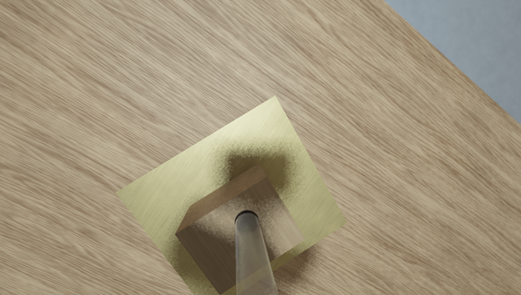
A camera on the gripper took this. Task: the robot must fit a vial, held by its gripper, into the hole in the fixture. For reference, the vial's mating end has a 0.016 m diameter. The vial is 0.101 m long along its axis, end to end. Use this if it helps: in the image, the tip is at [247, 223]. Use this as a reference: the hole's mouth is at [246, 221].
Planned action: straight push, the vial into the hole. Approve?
Yes. It's lined up and straight, so guide it straight in.

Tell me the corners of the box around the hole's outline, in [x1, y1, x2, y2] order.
[234, 210, 258, 233]

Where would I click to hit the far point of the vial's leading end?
[248, 233]

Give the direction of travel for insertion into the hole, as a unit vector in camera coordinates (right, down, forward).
[-0.13, -0.11, 0.99]

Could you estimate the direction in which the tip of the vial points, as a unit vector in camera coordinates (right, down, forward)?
[-0.13, -0.11, 0.99]

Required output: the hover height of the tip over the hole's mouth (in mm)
3.1 mm

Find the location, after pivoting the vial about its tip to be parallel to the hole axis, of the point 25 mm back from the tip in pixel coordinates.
[250, 245]

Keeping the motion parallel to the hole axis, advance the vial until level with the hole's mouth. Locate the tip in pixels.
[246, 221]

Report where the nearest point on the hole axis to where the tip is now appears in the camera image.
[247, 223]

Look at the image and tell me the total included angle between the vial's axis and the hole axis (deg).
0.1 degrees
